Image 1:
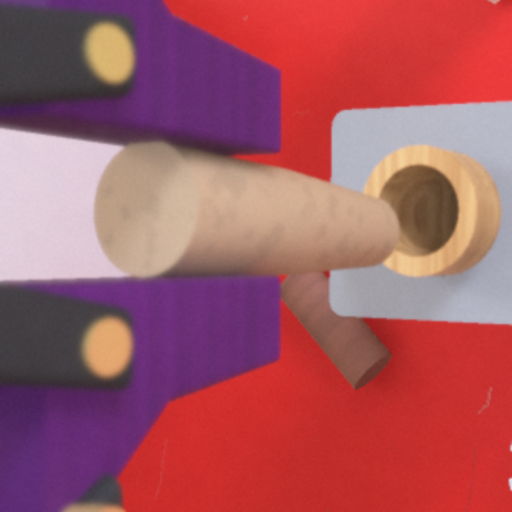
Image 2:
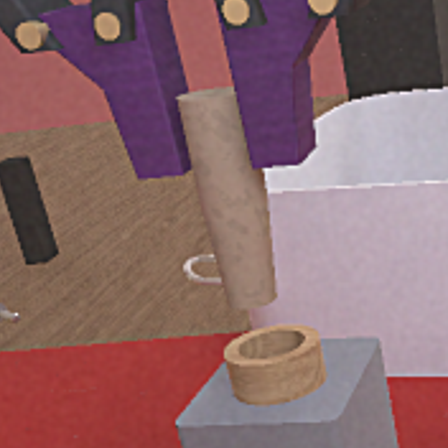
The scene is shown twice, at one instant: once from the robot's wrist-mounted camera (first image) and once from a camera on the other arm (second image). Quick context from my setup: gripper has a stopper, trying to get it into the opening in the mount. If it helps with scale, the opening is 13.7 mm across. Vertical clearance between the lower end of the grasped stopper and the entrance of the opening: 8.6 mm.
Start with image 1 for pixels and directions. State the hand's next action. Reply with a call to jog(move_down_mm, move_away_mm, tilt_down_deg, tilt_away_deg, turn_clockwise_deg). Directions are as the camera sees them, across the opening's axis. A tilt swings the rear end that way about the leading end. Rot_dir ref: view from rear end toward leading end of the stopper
jog(-3.5, -2.9, 2, -1, 0)
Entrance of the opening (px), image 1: (417, 210)
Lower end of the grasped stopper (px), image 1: (368, 231)
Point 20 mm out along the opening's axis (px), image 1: (343, 203)
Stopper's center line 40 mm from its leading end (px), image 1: (153, 209)
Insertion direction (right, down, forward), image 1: [0.39, 0.01, 0.92]
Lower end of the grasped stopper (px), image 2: (252, 300)
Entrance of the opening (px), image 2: (271, 343)
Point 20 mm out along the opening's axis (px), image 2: (250, 250)
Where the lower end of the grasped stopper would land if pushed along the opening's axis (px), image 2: (261, 338)
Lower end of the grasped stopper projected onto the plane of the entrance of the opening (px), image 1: (398, 232)
